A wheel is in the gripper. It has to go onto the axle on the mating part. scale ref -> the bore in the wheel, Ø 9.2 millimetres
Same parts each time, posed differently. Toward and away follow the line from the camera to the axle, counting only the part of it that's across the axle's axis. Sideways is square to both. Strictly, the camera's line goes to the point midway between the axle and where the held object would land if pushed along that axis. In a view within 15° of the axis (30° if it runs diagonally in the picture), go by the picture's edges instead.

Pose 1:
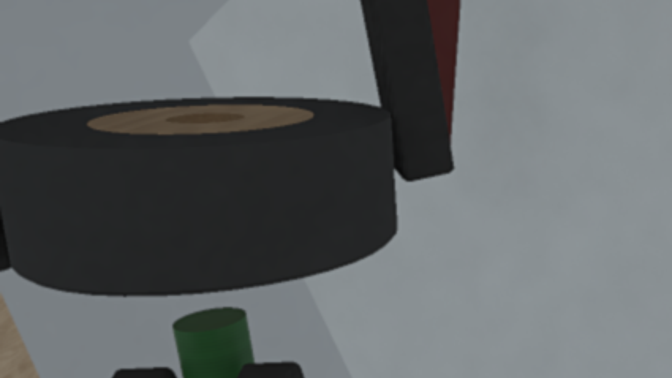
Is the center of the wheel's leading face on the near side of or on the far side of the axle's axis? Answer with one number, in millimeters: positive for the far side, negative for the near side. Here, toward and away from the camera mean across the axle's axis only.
+4
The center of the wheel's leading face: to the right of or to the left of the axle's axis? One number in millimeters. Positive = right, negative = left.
+3
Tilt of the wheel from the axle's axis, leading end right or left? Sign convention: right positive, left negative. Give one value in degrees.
-3.1

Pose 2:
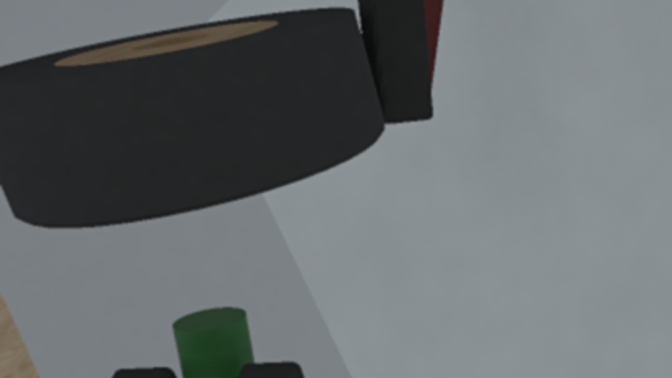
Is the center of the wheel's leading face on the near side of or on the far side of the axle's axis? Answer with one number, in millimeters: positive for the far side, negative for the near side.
+7
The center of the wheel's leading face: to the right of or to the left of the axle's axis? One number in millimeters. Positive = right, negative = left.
+4
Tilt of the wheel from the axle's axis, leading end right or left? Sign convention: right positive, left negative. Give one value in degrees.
+7.8

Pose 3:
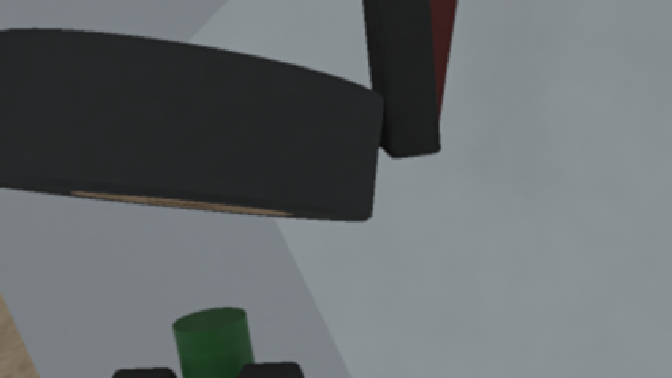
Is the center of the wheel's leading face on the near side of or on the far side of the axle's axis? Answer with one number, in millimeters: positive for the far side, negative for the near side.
+3
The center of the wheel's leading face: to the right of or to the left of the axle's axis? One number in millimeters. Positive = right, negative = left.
0
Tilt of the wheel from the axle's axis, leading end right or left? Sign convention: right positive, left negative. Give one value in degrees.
-15.1

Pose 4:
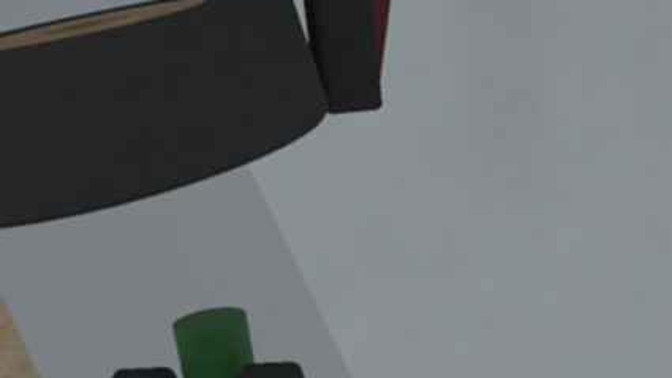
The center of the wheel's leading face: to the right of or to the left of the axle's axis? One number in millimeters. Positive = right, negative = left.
-4
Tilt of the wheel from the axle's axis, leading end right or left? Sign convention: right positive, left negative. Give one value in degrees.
+10.1

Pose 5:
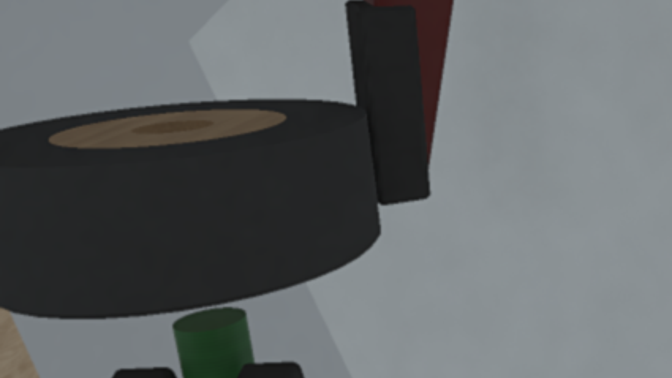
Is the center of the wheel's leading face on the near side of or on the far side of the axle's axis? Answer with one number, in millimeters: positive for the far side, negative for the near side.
0
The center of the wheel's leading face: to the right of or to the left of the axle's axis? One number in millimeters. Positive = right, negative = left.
0
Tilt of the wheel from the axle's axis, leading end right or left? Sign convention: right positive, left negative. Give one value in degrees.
0.0

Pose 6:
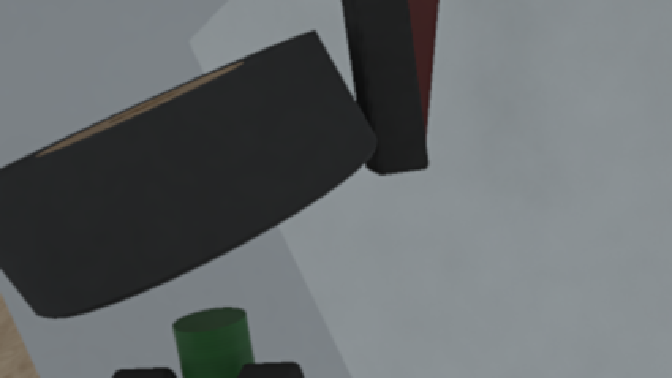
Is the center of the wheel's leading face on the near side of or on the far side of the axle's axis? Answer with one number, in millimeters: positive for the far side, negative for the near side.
+2
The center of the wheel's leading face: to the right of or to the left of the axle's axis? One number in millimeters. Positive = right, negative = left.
+3
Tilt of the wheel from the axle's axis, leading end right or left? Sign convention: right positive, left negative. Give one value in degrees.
+21.1

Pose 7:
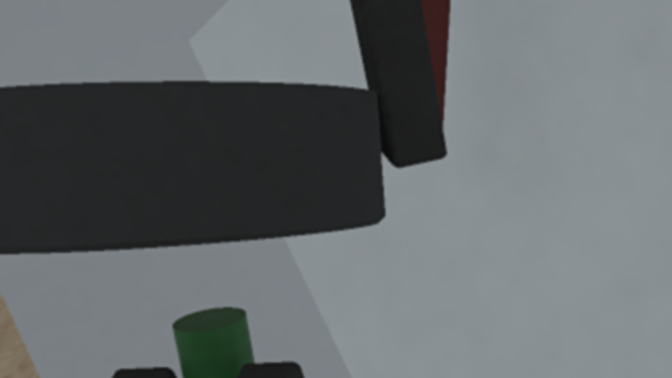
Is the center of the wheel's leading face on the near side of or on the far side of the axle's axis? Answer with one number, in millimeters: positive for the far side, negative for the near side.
-4
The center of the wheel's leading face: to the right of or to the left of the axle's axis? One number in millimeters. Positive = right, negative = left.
0
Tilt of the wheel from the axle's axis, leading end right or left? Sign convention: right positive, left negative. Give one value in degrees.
-4.9

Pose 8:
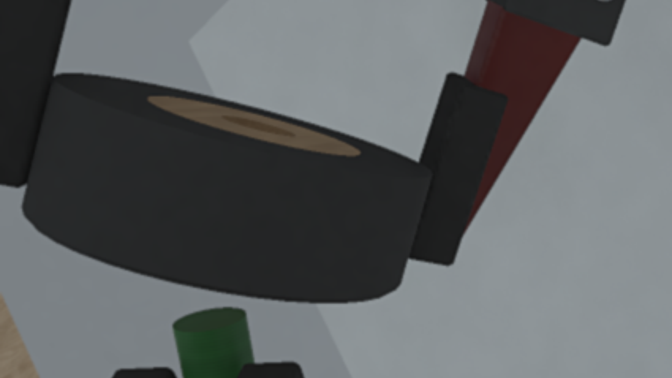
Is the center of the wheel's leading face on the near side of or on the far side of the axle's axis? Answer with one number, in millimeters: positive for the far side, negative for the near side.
+2
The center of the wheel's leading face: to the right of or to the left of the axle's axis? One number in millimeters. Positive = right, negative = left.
+4
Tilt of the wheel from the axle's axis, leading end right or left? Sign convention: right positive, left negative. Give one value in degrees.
-21.7
